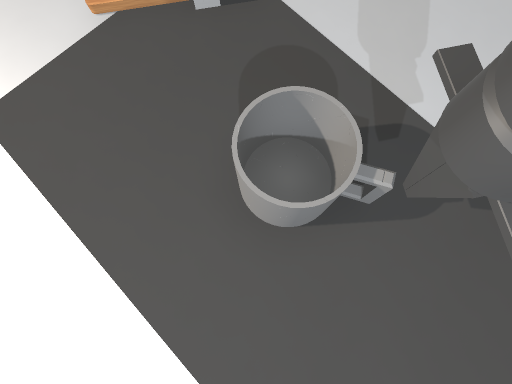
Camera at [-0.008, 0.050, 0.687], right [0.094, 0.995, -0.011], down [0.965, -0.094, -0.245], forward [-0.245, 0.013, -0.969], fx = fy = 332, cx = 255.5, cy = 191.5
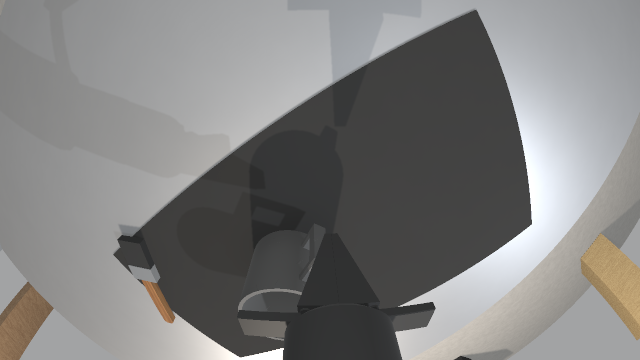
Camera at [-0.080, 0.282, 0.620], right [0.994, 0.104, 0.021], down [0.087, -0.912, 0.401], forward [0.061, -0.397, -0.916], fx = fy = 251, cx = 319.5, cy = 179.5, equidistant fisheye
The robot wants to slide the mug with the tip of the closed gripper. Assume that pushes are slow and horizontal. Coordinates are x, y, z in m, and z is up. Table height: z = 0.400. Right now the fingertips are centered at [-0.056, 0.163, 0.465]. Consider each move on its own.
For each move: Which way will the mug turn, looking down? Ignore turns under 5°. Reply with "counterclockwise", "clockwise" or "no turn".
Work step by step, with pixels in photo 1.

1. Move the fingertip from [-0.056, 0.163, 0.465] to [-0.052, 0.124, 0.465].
Center of mass: [297, 169]
Path: [416, 188] to [360, 200]
Looking along the push, its line passes 0.039 m left of the center of mass.
Pushing on the left turns it clockwise.
Answer: clockwise

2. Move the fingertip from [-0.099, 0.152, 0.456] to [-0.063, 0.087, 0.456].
Center of mass: [297, 169]
Path: [383, 138] to [303, 193]
Looking along the push, its line passes 0.021 m left of the center of mass.
Pushing on the left turns it clockwise.
Answer: clockwise
